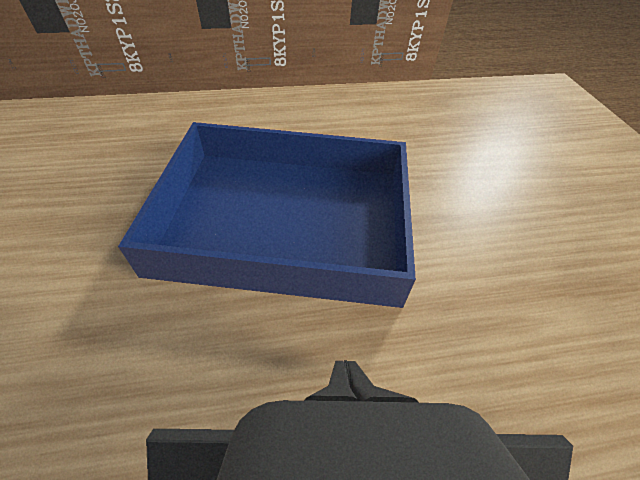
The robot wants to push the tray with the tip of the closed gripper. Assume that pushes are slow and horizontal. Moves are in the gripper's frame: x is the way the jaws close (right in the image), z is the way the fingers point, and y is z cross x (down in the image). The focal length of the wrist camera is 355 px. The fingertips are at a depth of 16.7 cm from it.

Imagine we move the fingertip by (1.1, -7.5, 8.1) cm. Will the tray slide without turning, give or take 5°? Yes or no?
No
